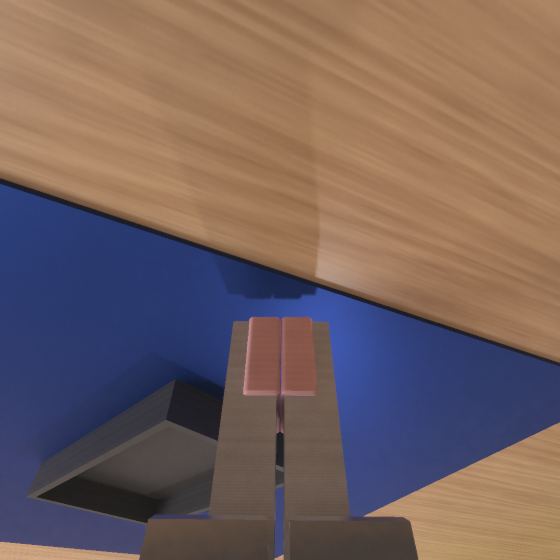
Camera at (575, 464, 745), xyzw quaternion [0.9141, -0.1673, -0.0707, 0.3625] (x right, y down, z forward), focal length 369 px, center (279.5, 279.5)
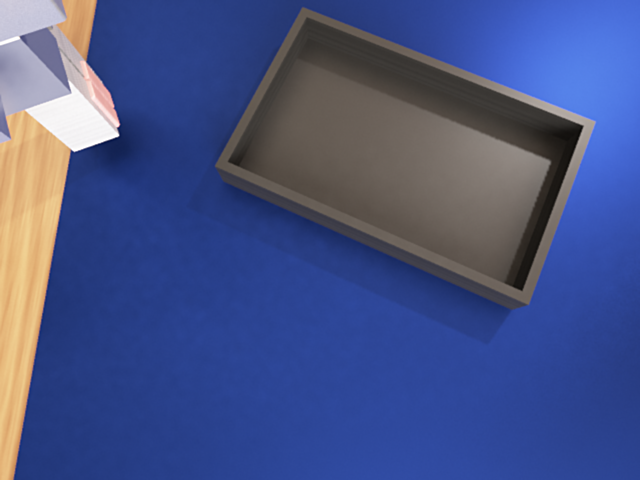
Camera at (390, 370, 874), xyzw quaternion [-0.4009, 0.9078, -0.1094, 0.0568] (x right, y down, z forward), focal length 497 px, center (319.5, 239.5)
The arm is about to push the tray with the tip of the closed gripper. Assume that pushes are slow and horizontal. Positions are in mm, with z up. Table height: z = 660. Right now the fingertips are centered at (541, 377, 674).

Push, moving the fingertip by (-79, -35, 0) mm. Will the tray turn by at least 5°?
Yes

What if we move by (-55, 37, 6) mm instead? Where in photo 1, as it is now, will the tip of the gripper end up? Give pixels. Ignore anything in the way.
(47, 322)

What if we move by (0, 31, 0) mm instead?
(238, 271)

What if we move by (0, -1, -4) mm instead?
(282, 333)
